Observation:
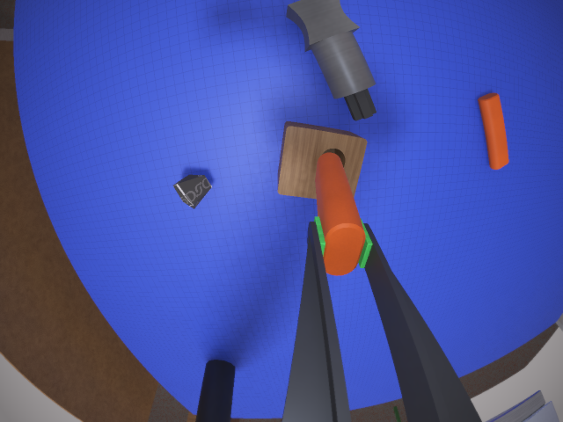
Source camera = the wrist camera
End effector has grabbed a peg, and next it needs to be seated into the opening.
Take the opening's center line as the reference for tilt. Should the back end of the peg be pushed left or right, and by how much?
Right, 6°
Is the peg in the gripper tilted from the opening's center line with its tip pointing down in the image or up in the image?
Up
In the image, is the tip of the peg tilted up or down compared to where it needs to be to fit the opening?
up
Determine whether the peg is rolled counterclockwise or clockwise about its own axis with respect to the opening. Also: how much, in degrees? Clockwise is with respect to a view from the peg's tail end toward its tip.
Counterclockwise, 5°
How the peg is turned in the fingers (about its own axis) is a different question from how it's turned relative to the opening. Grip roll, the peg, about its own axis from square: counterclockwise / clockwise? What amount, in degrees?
0°
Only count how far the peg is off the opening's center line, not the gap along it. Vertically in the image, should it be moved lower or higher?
Lower
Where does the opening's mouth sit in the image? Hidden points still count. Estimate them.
(331, 169)
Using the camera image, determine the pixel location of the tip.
(327, 172)
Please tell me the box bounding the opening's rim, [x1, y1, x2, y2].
[317, 148, 345, 189]
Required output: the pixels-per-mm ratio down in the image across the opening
1.3
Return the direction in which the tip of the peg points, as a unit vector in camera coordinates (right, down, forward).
[0.08, -0.54, 0.84]
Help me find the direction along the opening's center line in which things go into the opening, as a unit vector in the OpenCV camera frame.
[-0.02, -0.43, 0.90]
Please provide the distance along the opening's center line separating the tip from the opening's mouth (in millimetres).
13 mm
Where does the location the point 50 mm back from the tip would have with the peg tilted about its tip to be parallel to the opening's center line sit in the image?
(346, 200)
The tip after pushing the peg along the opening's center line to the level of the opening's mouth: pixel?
(324, 167)
